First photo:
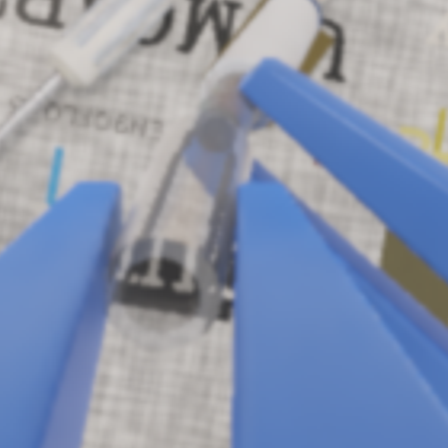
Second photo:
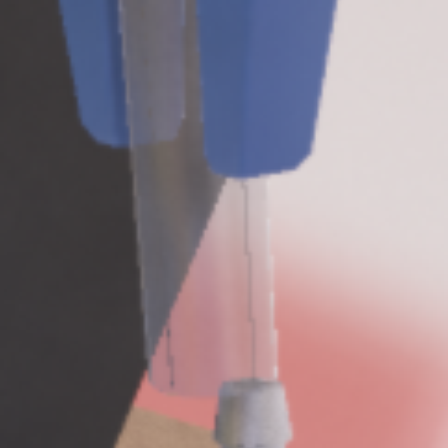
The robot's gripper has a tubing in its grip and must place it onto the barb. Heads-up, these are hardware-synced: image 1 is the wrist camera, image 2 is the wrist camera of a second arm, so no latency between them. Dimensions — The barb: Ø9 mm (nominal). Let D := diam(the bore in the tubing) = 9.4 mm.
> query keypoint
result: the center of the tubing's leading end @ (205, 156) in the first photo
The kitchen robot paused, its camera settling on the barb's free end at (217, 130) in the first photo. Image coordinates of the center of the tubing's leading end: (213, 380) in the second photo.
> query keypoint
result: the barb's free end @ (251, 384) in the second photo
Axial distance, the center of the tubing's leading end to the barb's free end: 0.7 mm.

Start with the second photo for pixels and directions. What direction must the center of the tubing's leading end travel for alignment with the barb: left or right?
right

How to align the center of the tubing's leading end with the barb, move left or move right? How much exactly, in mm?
right, 4.2 mm

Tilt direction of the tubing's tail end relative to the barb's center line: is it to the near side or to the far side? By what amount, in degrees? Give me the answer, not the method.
near side, 5.0°

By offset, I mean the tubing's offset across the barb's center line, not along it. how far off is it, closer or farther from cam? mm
closer, 1.1 mm

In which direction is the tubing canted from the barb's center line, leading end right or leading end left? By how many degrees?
right, 2.0°

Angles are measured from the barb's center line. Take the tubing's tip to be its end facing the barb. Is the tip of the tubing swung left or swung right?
It's swung right.
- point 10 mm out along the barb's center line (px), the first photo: (207, 144)
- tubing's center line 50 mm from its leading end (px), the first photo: (162, 287)
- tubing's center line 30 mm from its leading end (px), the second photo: (195, 101)
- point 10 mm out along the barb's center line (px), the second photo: (249, 294)
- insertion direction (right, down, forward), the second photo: [0.01, 0.96, 0.28]
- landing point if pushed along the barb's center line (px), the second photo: (213, 387)
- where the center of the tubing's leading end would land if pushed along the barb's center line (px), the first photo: (205, 155)

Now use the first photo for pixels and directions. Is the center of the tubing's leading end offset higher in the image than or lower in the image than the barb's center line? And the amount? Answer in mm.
lower, 4.0 mm
